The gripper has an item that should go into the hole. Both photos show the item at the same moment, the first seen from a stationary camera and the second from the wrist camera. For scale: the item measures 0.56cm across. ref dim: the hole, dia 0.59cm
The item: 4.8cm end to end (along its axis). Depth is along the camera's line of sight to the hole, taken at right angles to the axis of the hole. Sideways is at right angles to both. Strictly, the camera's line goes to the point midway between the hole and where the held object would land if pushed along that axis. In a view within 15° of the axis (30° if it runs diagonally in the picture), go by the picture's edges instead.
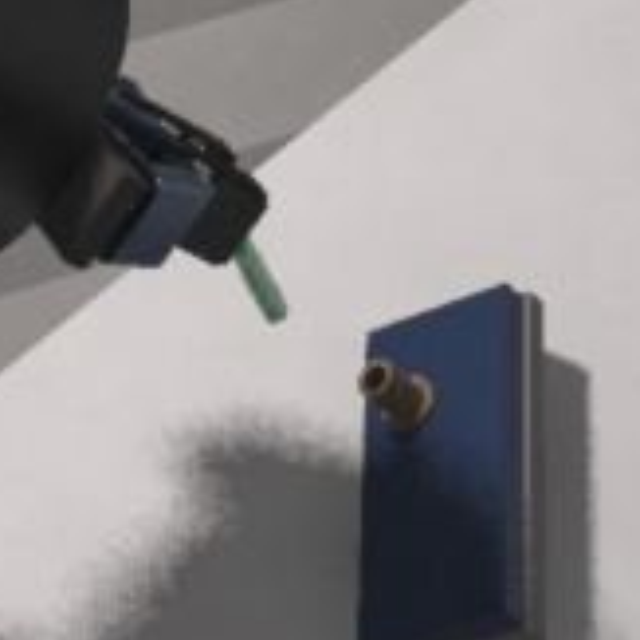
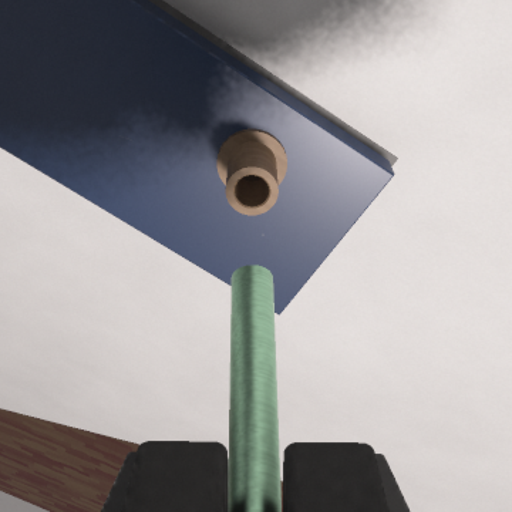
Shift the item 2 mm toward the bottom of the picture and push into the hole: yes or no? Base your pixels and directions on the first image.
No. That move goes the wrong way. Swing the item's rear end 18 degrees toward the bottom of the picture and 3 degrees to the far side, pivoting on its tip. Move the item 2 mm toward the top of the picture. Then guide it straight in.
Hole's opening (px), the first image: [374, 377]
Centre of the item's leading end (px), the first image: [276, 313]
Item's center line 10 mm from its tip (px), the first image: [258, 280]
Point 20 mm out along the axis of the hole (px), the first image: [319, 335]
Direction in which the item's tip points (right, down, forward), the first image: [0.32, 0.62, 0.72]
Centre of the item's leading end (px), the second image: [252, 279]
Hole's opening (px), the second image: [252, 191]
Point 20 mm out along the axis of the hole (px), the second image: [251, 245]
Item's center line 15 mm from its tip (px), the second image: [253, 374]
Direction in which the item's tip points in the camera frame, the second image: [0.01, -0.65, 0.76]
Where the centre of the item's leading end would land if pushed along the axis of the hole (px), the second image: [252, 182]
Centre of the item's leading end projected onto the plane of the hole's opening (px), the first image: [368, 383]
